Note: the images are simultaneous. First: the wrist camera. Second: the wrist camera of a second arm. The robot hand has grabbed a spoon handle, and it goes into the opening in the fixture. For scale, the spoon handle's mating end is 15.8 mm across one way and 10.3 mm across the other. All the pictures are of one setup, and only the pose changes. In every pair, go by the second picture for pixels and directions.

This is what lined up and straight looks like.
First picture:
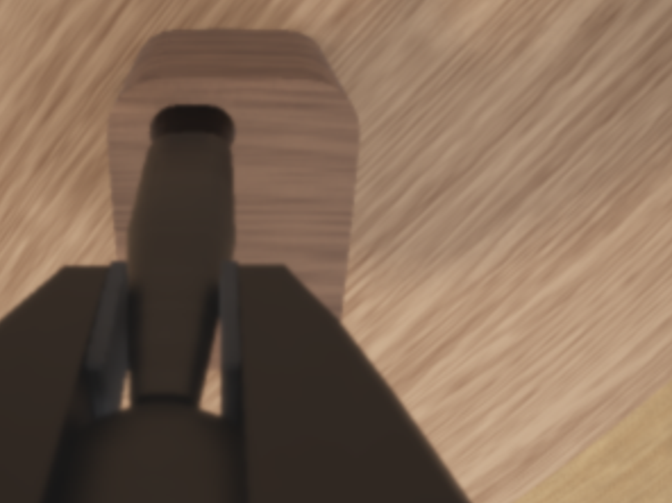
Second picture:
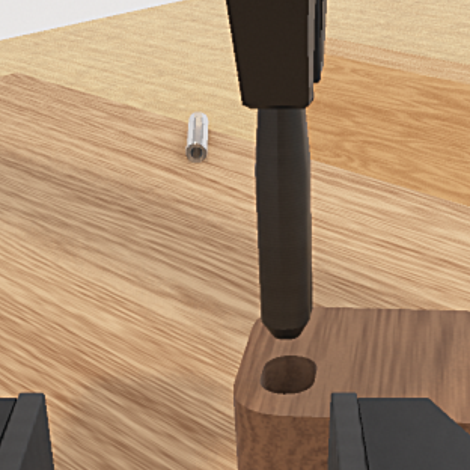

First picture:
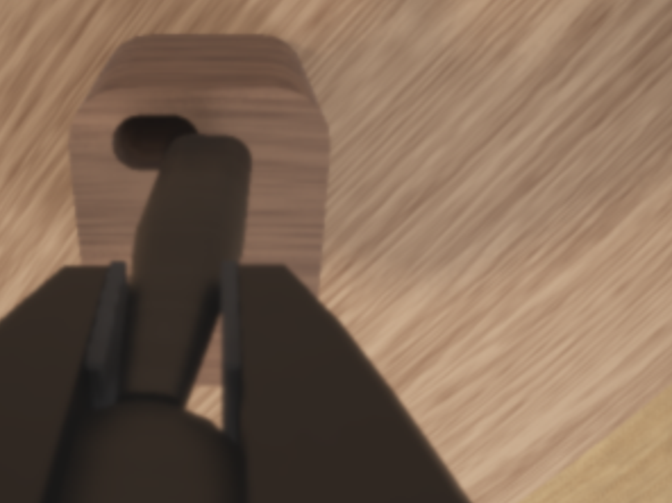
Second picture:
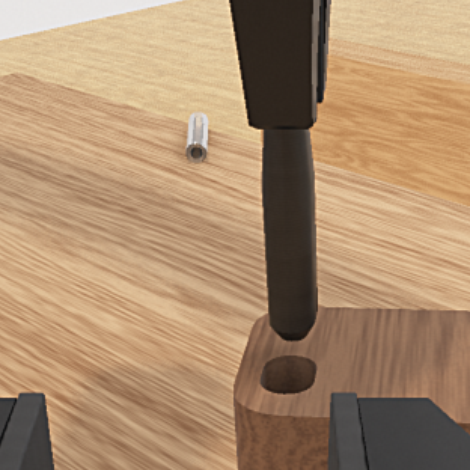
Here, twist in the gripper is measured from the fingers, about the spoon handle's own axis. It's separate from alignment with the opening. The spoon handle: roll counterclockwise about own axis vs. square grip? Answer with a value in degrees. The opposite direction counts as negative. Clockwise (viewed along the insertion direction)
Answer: 0
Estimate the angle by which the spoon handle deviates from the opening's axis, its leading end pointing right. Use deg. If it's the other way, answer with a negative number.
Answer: 1
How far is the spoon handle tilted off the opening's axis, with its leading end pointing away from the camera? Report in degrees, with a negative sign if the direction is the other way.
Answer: 4
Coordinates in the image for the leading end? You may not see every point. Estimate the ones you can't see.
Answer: x=294, y=330

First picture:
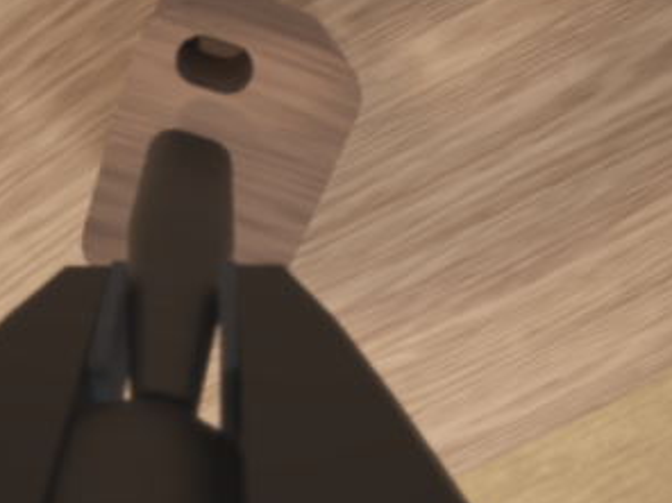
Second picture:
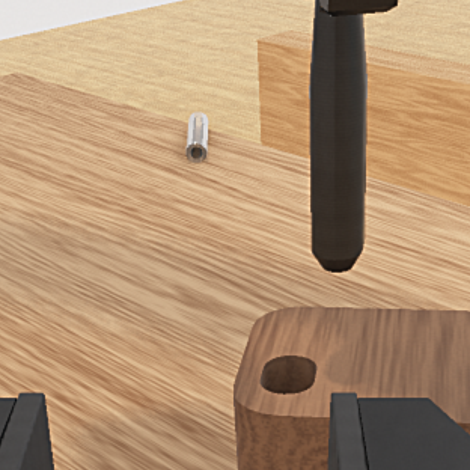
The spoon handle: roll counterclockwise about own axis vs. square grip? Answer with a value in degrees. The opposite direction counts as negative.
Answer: -19
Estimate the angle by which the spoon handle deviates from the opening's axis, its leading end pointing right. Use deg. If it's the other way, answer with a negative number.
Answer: 0
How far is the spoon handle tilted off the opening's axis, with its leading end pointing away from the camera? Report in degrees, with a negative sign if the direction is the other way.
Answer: 0
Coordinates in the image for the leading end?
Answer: x=338, y=263

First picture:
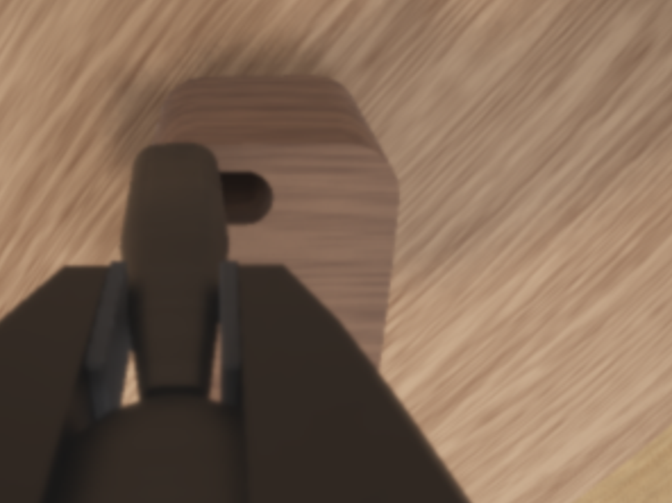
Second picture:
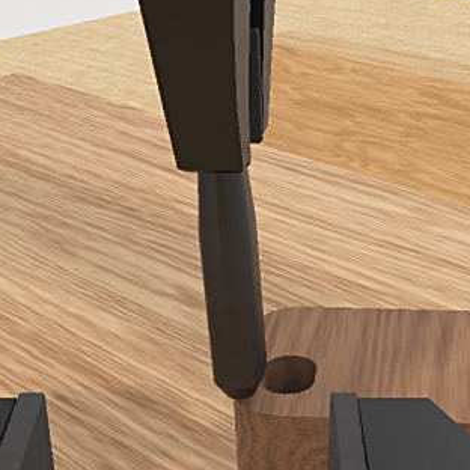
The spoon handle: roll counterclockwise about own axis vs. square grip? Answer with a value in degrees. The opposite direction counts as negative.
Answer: 0
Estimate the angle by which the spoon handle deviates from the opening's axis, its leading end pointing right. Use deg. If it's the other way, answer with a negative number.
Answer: 2
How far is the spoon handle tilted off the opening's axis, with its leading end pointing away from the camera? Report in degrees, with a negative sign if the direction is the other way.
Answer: -4
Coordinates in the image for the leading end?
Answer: x=242, y=389
